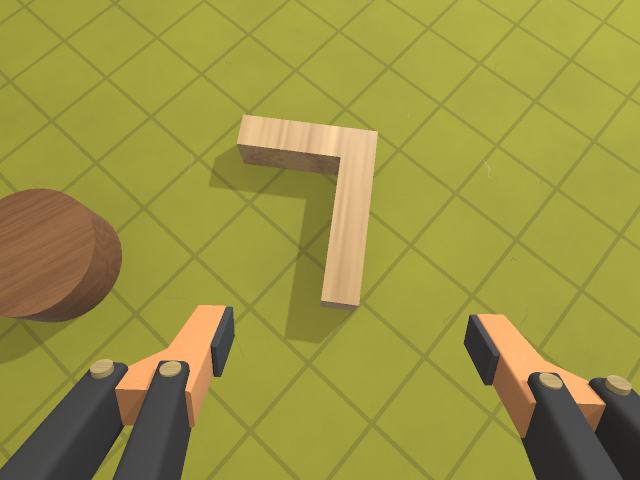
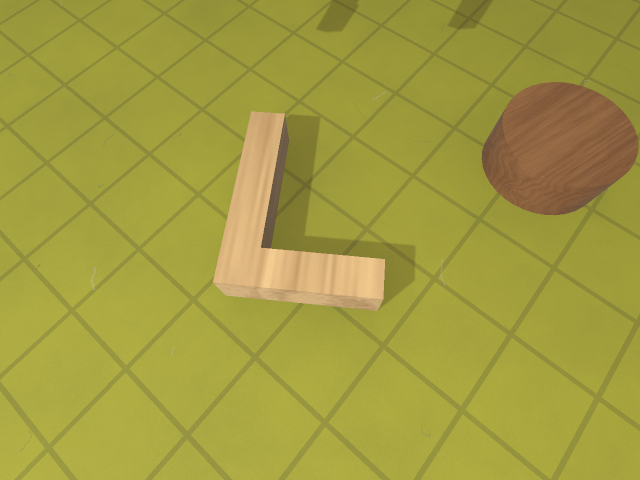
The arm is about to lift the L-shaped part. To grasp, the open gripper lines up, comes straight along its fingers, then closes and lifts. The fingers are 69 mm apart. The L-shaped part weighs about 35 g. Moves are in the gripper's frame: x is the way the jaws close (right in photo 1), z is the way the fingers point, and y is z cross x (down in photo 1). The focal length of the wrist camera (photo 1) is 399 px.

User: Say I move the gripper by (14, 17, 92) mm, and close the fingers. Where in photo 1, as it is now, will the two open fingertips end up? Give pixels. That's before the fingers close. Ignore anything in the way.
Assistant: (299, 246) and (429, 250)

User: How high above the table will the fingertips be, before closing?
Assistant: 5 mm

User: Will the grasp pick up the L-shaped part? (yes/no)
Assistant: yes

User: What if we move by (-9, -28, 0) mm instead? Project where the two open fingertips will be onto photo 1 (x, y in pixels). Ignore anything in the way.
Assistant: (196, 234) and (451, 242)

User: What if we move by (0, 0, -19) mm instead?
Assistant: (219, 363) and (489, 372)
